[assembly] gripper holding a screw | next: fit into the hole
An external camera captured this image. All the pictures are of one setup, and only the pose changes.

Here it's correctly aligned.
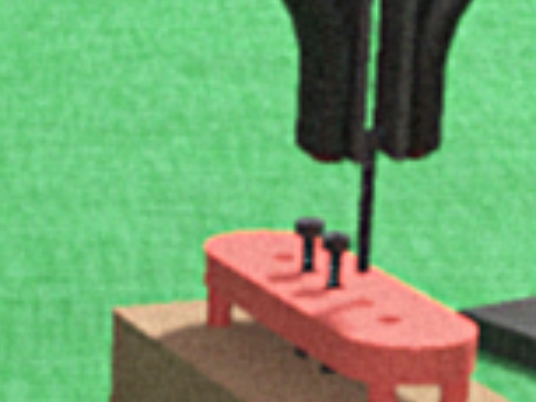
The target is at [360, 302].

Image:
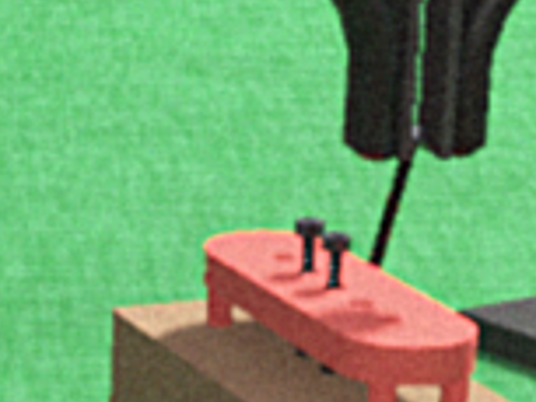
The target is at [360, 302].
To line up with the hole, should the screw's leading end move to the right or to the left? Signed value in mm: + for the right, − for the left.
-2.0

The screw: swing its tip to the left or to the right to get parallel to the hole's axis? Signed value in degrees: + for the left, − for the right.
-13

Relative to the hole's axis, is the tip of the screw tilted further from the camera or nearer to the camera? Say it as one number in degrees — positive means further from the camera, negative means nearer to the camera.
-27

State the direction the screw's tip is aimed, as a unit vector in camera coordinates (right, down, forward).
[-0.31, 0.95, -0.11]
